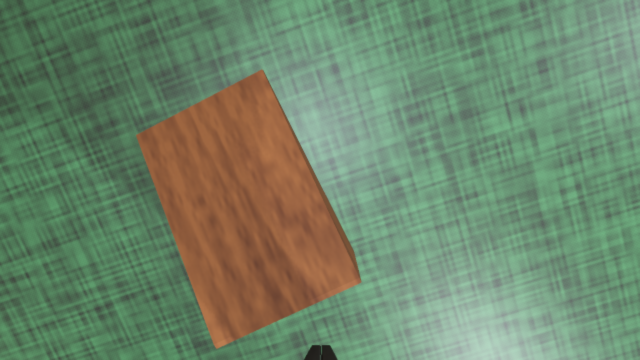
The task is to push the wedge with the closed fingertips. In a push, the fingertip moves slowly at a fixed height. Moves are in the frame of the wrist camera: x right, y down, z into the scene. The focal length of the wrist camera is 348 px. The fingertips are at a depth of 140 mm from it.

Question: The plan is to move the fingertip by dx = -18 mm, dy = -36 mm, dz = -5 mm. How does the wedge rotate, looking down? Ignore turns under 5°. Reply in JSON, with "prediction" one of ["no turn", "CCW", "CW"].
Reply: {"prediction": "no turn"}

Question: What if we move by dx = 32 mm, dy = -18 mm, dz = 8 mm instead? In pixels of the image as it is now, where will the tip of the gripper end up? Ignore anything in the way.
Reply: [395, 305]
